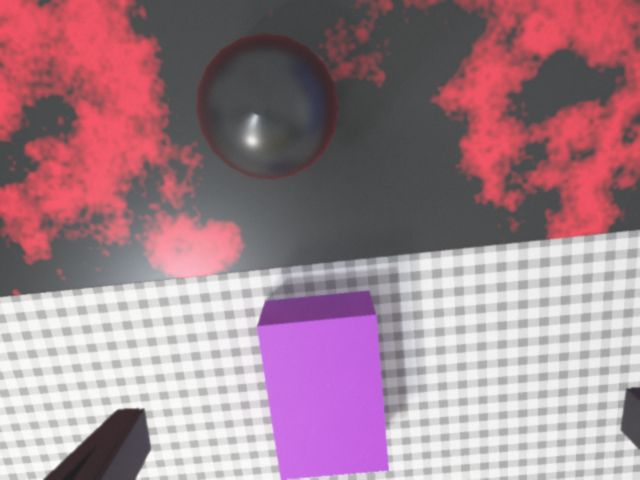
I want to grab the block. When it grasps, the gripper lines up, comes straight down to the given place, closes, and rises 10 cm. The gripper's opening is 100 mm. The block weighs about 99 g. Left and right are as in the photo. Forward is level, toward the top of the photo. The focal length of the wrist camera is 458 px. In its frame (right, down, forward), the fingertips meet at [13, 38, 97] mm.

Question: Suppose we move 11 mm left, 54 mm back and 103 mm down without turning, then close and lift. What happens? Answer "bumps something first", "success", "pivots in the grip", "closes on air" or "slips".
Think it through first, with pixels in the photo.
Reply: Open fingertips: [218, 382] and [436, 373]
Their height above the table: 17 mm
Way in: clear.
The fingers overlap it by 11 mm from their tips.
Width at the pads: 50 mm
Once gripped, the pads press on it head-on.
Weight: about 99 g
Center of mass: [325, 383], 5 mm horizontally from the middle of where it's gripped
The pads can hold that.
Answer: success
